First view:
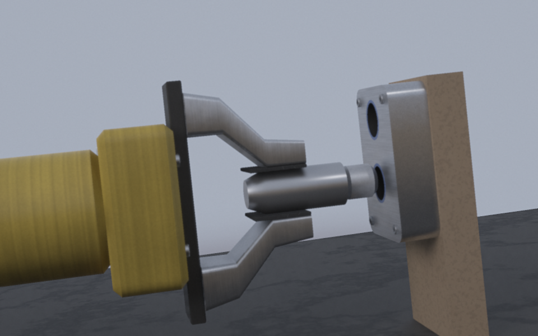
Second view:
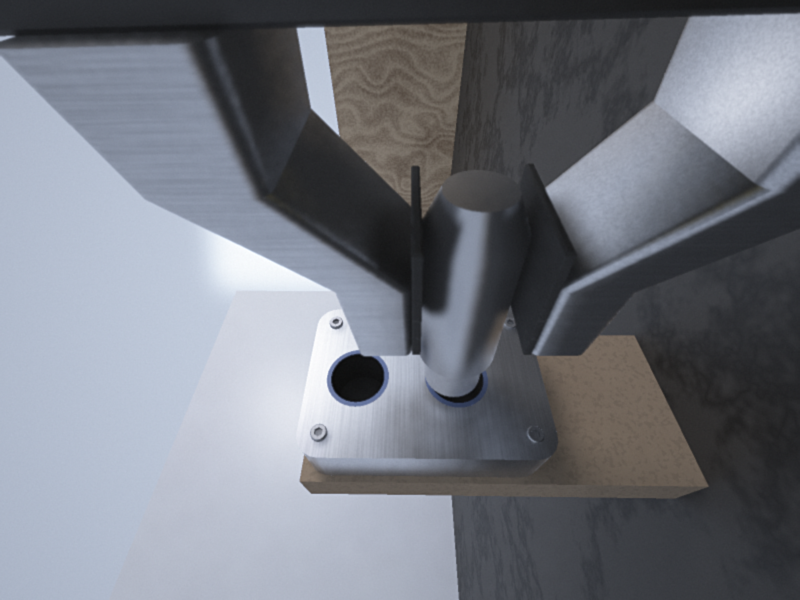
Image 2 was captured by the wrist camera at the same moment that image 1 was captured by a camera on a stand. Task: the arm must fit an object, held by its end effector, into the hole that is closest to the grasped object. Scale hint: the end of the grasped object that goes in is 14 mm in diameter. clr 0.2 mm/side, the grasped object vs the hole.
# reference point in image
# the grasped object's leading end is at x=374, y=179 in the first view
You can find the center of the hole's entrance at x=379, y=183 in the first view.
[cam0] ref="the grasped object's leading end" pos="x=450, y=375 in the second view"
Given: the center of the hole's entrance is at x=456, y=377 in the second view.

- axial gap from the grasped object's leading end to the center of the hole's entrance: 1.9 mm
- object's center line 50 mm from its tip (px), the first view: x=255, y=193
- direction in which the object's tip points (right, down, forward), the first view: [0.97, -0.11, 0.19]
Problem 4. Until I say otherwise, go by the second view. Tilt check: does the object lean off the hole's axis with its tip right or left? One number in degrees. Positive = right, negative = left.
1
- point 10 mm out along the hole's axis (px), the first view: x=355, y=186
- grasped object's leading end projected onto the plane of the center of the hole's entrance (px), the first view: x=378, y=179
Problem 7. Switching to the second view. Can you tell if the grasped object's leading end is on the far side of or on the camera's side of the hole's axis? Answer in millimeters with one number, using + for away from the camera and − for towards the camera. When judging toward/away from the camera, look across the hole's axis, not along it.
-0.9
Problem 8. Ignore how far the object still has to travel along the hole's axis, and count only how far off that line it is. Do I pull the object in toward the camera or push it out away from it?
Push it out away from the camera, 0.9 mm.
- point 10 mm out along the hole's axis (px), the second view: x=460, y=358
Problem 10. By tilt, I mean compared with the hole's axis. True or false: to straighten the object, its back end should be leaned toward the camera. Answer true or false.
true
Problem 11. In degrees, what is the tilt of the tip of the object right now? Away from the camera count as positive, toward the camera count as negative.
-2°
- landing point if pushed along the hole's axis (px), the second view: x=450, y=378
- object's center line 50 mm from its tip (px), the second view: x=477, y=212
